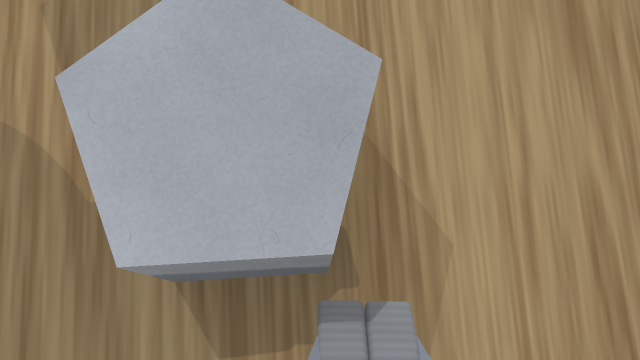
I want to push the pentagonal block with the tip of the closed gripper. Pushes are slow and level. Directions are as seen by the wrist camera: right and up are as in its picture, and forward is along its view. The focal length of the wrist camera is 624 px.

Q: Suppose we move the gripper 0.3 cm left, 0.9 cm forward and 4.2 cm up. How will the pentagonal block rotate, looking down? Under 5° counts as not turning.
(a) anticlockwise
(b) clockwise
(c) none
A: a
